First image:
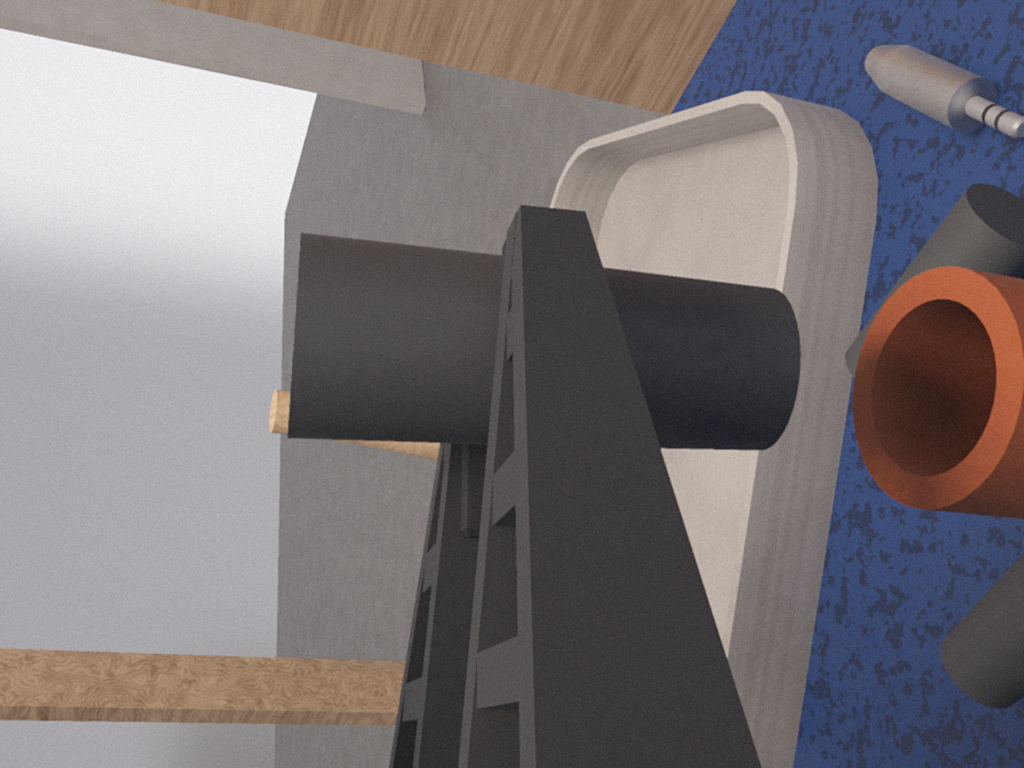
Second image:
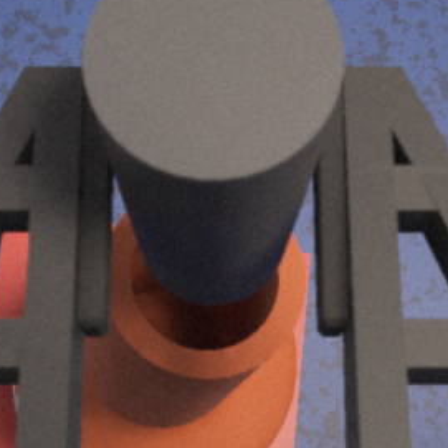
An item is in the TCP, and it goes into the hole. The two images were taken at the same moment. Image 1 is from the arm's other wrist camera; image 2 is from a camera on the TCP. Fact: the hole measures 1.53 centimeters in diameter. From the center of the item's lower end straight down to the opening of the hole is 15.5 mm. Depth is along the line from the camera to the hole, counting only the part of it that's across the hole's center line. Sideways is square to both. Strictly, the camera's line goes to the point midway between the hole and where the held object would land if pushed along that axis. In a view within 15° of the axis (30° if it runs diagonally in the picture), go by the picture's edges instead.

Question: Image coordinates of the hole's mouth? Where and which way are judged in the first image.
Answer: [929, 387]
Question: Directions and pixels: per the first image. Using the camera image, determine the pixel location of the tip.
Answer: [763, 369]
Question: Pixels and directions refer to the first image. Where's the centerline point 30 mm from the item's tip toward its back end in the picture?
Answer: [398, 343]
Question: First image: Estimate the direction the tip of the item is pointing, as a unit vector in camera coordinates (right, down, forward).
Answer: [0.98, 0.06, 0.20]
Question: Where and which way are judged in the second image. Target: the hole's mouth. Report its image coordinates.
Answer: [205, 276]
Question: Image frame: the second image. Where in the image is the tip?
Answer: [213, 231]
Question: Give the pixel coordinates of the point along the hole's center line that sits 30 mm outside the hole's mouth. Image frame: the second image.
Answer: [261, 182]
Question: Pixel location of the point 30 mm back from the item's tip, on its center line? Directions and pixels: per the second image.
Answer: [213, 105]
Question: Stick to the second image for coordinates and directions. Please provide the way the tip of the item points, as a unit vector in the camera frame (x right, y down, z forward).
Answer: [0.00, 0.31, 0.95]
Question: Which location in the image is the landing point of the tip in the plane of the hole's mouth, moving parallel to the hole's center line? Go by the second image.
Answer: [190, 274]
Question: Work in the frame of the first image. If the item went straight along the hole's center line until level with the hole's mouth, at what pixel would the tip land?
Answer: [916, 390]
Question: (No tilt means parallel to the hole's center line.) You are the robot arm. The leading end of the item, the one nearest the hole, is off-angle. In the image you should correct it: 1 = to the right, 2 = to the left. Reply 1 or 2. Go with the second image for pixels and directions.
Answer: 2
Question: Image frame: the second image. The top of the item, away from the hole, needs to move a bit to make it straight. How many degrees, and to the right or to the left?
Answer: 7° to the right
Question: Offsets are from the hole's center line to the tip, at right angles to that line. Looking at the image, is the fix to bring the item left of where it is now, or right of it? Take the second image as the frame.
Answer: The fix is to bring it right.
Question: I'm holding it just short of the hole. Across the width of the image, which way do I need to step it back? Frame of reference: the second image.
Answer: To the right.
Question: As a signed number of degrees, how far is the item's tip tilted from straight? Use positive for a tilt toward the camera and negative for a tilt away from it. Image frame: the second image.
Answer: -5°
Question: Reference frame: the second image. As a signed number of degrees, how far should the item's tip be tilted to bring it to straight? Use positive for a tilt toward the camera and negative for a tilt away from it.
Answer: +5°
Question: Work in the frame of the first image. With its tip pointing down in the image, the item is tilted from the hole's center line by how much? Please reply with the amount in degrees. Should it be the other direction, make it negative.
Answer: -4
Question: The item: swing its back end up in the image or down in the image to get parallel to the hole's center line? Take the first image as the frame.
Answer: up
